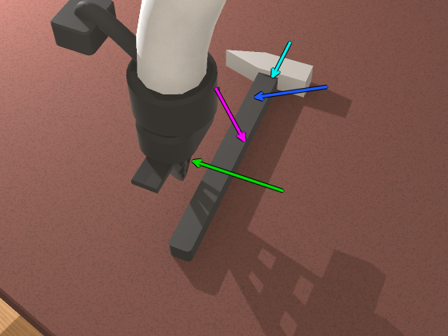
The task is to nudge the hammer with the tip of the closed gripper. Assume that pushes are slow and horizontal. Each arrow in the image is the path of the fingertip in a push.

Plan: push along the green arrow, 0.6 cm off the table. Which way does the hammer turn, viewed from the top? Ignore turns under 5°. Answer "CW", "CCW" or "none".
CW
